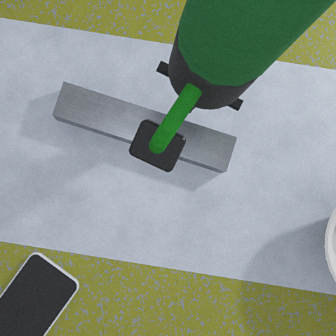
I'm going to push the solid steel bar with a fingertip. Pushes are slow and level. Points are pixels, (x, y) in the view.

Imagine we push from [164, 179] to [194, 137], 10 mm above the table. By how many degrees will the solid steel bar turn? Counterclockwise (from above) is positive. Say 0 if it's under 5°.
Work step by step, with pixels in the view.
In the view, it goes mostly up.
The center of mass is at [144, 128].
The push's line passes right of the center of mass.
Pushing up, right of the center of mass, turns it counterclockwise.
Answer: 16
